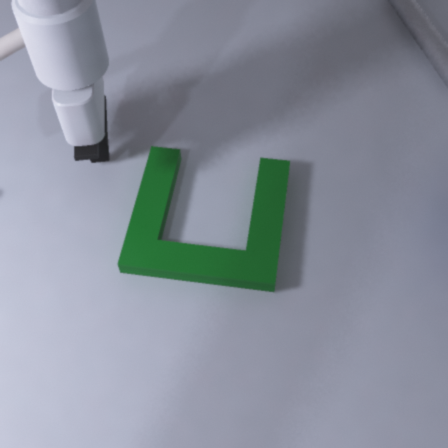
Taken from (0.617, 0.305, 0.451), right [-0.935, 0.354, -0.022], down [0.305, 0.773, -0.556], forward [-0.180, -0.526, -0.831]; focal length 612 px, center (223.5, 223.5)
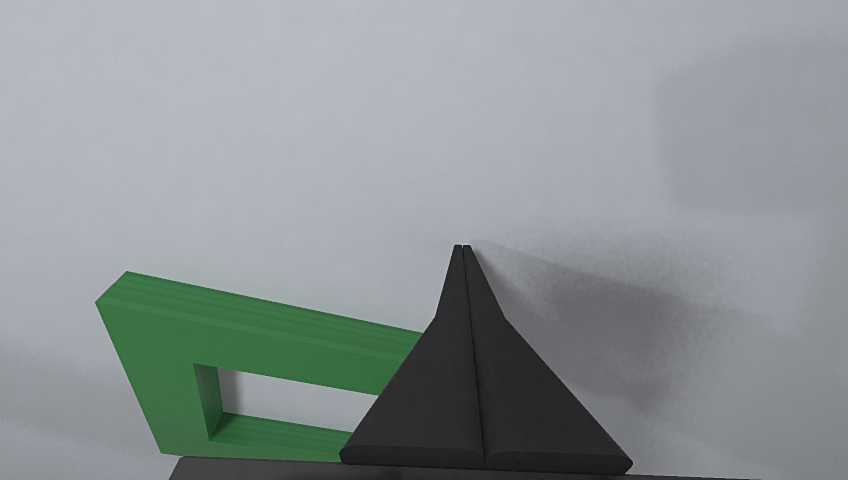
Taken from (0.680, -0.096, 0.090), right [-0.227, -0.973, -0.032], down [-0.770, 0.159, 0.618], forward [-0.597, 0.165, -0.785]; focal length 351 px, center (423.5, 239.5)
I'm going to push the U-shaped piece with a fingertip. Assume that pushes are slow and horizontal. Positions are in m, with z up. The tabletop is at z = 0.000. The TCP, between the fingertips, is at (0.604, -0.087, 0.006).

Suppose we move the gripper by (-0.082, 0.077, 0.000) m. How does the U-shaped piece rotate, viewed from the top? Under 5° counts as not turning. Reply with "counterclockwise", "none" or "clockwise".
clockwise

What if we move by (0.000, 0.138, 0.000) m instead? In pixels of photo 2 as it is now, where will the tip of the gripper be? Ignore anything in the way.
(105, 316)
